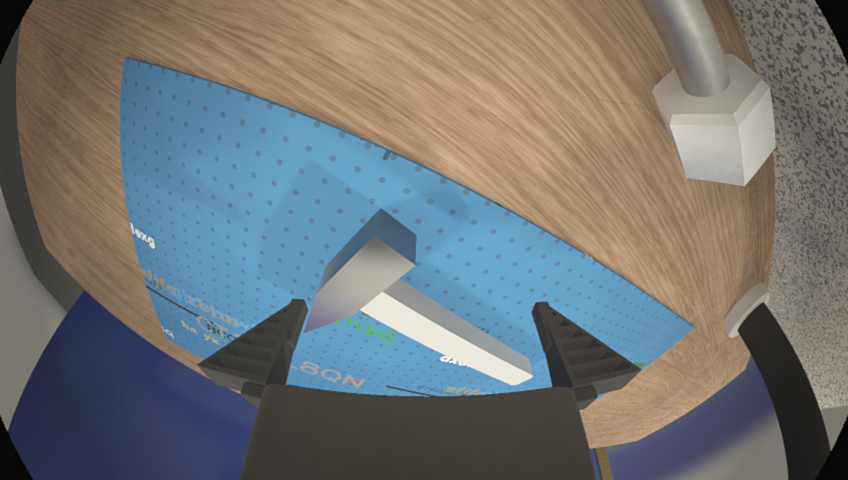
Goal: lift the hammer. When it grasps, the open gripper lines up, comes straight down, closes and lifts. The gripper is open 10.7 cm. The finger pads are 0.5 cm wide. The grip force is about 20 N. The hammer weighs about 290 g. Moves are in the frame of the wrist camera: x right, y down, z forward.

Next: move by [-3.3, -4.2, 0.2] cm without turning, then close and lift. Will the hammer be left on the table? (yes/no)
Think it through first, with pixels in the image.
Open fingertips: [251, 217] and [466, 218]
Their height above the table: 0.3 cm
Way in: clear.
The fingers overlap it by 1.9 cm from their tips.
They meet a corner or a slope.
That's too steep for friction to hold.
Answer: yes

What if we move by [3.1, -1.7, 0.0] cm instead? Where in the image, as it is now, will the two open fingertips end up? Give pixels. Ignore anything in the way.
[369, 271] and [588, 270]

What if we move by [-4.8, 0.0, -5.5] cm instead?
[152, 320] and [437, 359]

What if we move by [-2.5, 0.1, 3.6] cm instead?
[292, 291] and [469, 296]

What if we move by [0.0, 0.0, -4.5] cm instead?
[257, 331] and [579, 335]
